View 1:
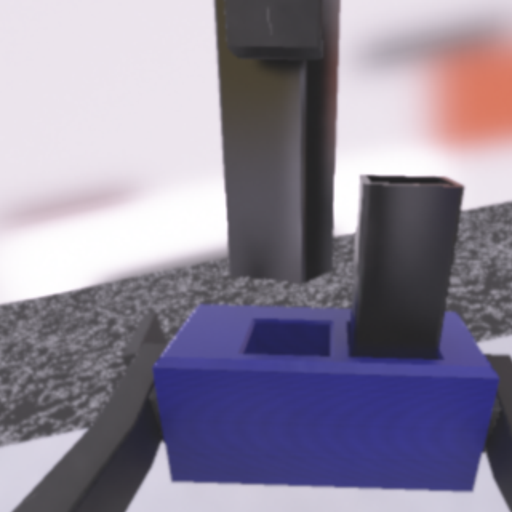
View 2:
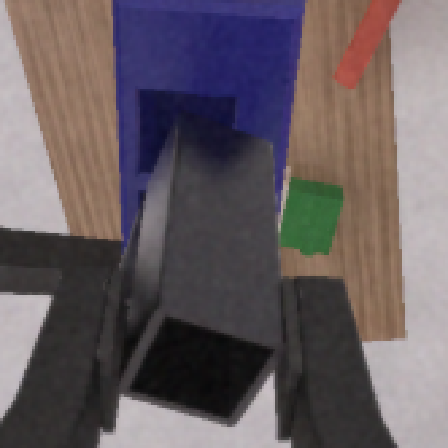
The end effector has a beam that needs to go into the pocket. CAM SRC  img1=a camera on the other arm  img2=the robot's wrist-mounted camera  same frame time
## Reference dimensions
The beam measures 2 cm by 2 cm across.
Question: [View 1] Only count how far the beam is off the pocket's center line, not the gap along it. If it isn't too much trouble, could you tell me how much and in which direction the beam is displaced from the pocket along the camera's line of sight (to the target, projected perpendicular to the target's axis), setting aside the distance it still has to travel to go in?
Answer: 6.7 mm away from the camera
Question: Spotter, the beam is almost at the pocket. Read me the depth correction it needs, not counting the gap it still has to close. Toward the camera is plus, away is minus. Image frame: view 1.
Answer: +6.7 mm
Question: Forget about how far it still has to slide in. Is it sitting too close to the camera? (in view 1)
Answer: No
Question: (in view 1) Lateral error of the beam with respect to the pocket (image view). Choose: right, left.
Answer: Left
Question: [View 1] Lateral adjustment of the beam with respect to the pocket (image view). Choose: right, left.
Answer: Right
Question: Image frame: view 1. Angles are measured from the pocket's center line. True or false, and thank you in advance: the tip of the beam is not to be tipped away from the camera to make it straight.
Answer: False
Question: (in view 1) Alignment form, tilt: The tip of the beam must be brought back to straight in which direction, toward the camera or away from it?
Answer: The tip must be brought back 5° away from the camera.
